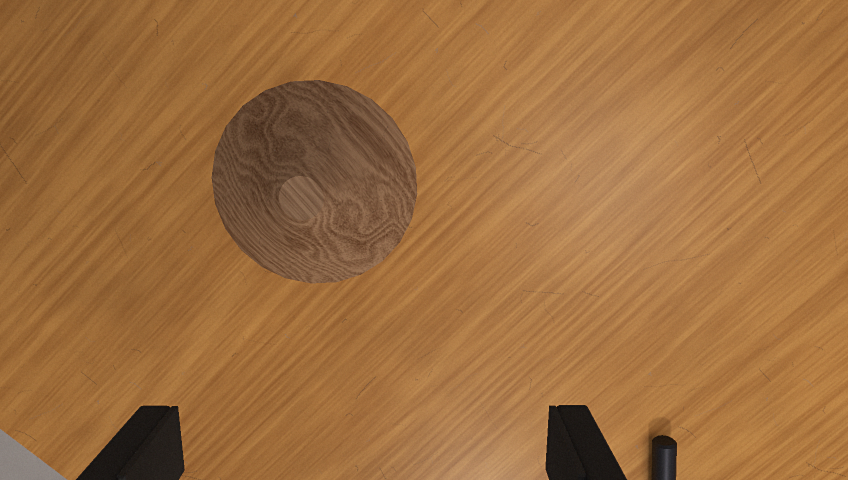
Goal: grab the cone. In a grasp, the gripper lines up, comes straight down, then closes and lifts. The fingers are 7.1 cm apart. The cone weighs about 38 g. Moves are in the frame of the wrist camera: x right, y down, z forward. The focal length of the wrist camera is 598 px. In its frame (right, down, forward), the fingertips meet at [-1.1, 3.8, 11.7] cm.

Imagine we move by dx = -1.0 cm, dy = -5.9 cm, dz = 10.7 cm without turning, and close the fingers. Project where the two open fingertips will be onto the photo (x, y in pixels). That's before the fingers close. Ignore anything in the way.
[270, 183] and [460, 184]

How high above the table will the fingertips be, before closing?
1.6 cm

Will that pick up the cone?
No

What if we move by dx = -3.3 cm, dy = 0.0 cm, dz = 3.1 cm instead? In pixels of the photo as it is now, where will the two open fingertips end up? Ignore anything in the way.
[96, 396] and [385, 395]

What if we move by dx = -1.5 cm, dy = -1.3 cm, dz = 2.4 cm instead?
[158, 347] and [462, 347]

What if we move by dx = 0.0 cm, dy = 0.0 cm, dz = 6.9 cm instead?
[272, 363] and [501, 363]
